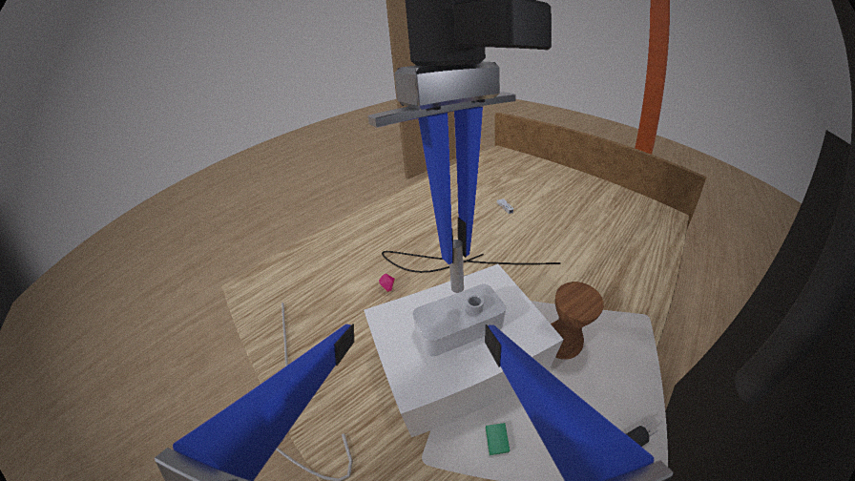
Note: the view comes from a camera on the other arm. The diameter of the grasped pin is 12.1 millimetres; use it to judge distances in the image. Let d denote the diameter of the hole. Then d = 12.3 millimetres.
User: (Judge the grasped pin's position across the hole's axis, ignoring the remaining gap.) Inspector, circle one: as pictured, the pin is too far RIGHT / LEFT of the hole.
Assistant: Left
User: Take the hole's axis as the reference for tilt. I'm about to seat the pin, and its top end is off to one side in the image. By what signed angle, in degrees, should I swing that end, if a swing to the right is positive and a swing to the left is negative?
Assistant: 2°
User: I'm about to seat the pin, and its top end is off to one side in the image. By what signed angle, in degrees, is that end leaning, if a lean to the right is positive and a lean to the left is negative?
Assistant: -2°
